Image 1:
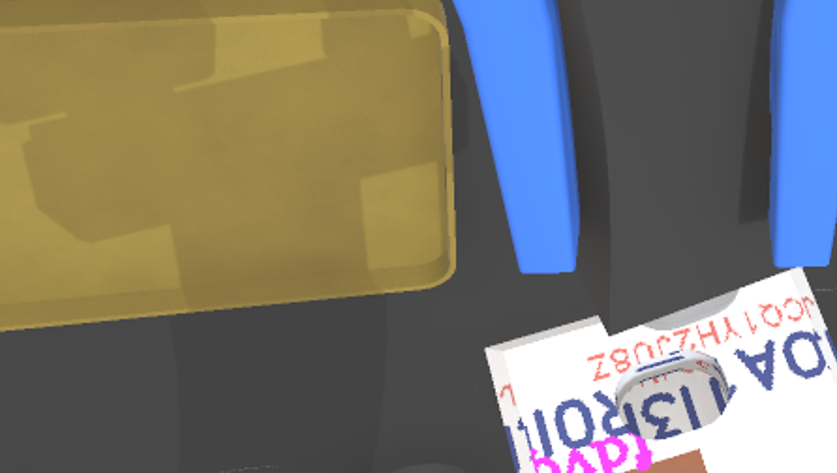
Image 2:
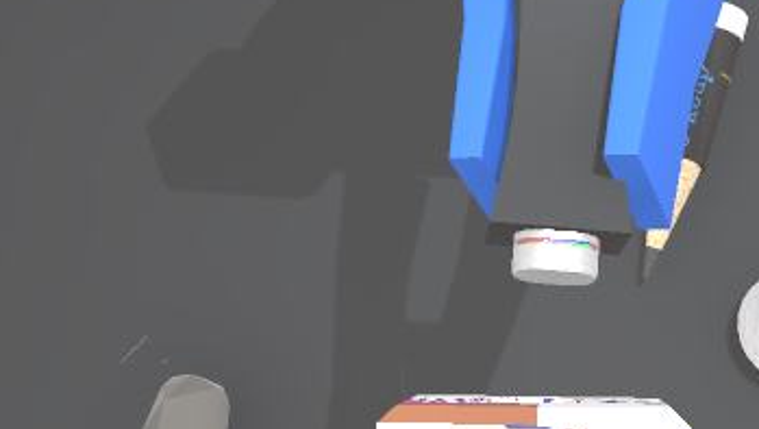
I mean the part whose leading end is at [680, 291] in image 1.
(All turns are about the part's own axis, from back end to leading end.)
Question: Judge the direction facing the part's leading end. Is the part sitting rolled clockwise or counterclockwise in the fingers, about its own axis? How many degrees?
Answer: clockwise, 22.8°

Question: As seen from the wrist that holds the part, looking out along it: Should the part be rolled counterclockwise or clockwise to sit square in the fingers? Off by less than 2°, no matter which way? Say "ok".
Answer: clockwise

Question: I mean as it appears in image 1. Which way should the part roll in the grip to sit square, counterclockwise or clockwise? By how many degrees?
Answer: clockwise, 22.8°
